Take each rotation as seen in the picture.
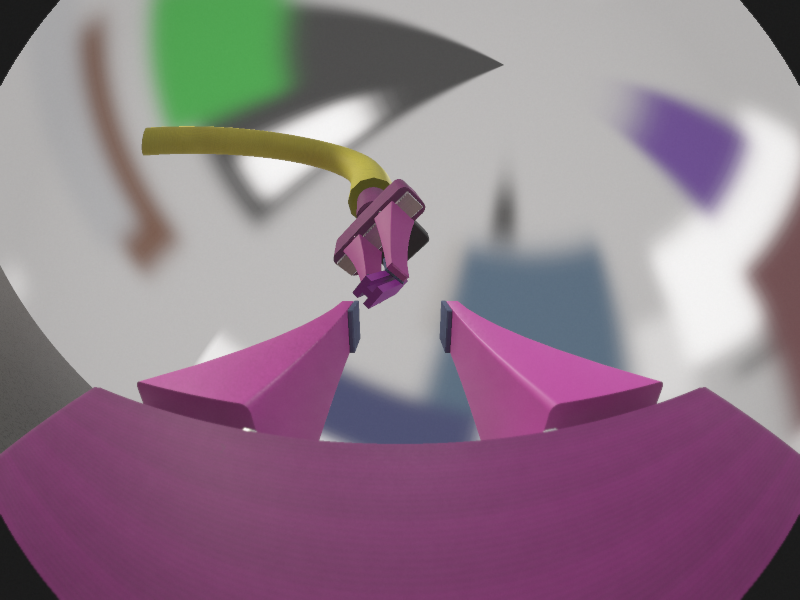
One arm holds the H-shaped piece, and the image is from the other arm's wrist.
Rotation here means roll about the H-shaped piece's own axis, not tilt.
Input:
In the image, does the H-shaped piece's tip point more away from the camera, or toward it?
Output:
toward
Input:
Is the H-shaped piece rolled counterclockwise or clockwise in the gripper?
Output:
counterclockwise
